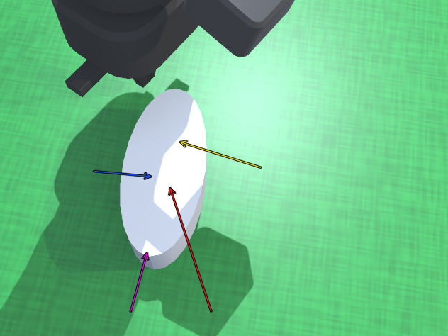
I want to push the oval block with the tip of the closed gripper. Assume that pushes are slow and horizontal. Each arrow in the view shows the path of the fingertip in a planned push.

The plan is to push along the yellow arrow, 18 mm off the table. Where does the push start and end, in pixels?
From (260, 167) to (180, 142)

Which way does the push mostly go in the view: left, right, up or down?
left

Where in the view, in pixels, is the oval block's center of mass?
(165, 176)

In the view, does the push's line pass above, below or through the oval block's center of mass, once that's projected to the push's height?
Above it

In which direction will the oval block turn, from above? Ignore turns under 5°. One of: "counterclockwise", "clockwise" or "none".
counterclockwise
